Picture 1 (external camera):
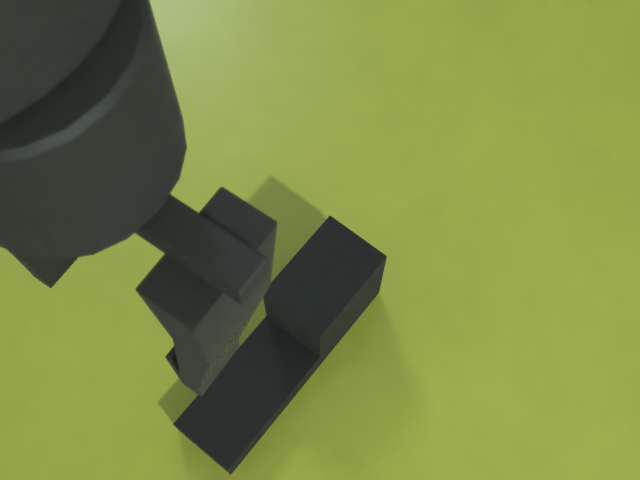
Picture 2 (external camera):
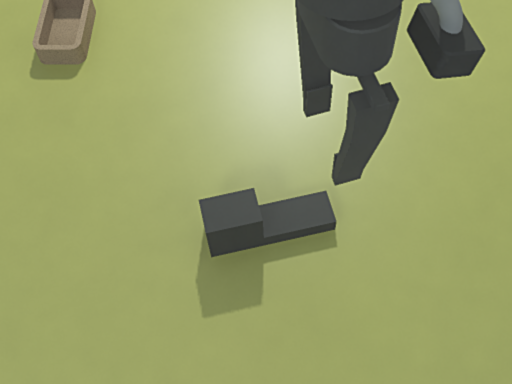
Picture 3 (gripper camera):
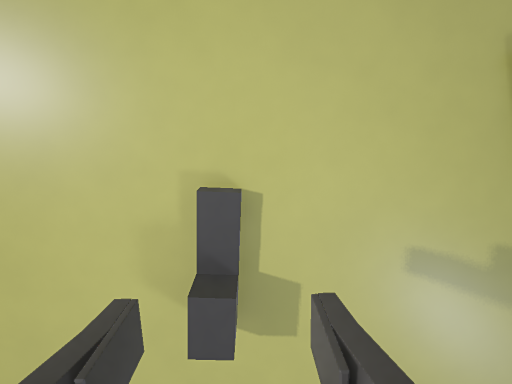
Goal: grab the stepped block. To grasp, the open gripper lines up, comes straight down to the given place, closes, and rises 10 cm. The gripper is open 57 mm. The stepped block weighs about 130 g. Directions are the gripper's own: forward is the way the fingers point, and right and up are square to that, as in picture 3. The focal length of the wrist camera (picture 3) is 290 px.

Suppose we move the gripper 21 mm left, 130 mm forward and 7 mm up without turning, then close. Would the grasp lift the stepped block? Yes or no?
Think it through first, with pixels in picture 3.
Open fingertips: (176, 206) and (250, 204)
Their height above the table: 26 mm
Way in: clear.
Between the pads: nothing. They close 9 mm short of it.
Answer: No
